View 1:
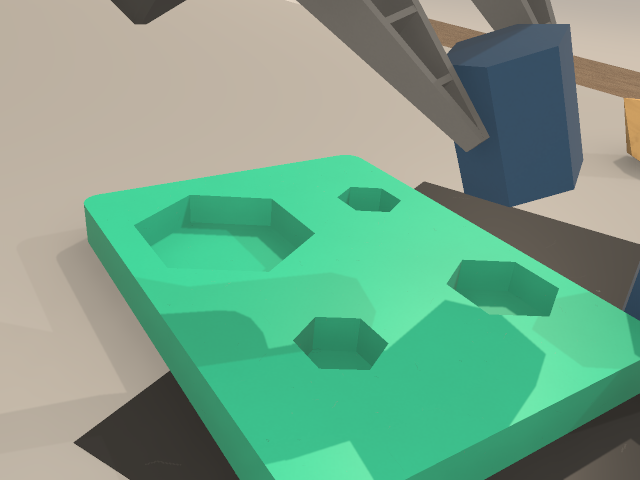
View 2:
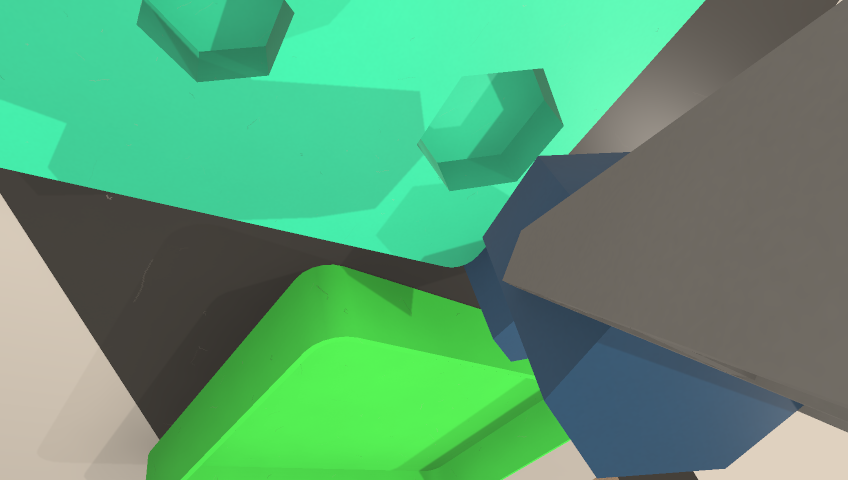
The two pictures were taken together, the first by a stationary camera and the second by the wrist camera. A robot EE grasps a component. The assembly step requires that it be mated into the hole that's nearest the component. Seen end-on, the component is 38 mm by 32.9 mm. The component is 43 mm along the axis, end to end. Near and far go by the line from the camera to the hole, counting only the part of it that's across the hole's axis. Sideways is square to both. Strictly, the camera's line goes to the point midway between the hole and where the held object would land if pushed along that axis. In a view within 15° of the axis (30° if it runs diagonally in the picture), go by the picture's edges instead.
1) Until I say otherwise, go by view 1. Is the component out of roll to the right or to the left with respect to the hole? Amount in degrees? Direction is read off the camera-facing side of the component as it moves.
0.0°
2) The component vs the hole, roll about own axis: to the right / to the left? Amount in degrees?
0.0°
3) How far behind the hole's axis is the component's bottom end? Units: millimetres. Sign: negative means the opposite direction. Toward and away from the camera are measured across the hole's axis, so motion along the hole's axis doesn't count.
4.1
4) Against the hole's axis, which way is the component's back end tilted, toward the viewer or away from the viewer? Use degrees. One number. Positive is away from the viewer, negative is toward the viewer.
-8.3
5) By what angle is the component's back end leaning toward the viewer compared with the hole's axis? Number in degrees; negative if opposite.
8.3
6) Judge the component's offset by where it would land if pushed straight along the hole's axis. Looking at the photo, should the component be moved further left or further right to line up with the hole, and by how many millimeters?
Further right, 2.1 mm
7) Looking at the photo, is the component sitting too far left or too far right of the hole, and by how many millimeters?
Too far left, 2.1 mm
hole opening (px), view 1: [503, 286]
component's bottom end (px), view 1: [523, 176]
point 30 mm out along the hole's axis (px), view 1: [523, 205]
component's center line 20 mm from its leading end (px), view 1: [514, 117]
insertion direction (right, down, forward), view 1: [-0.08, 0.88, 0.47]
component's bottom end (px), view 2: [576, 232]
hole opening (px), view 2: [492, 134]
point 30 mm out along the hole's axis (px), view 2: [540, 217]
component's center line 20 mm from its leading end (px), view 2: [617, 289]
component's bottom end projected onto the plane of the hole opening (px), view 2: [508, 124]
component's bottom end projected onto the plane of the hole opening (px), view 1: [498, 278]
